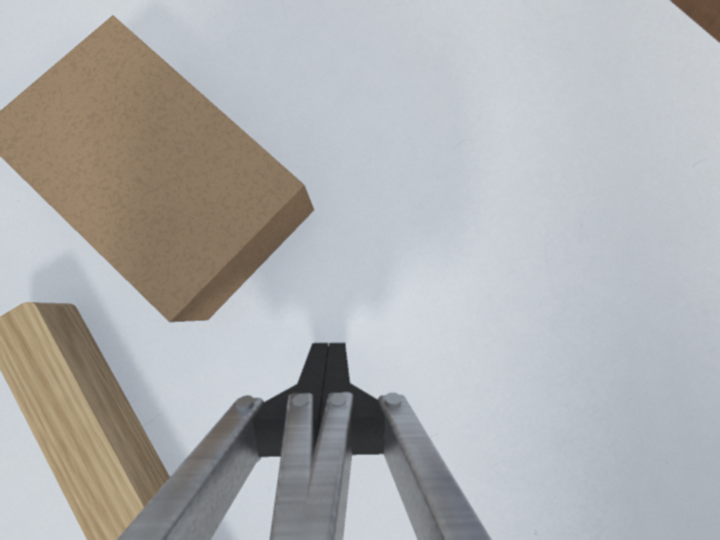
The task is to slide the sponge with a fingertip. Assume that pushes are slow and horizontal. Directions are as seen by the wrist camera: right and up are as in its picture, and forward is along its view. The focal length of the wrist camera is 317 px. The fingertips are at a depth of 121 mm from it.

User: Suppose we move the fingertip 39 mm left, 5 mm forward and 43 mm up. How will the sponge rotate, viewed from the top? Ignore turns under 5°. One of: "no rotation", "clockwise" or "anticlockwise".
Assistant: no rotation
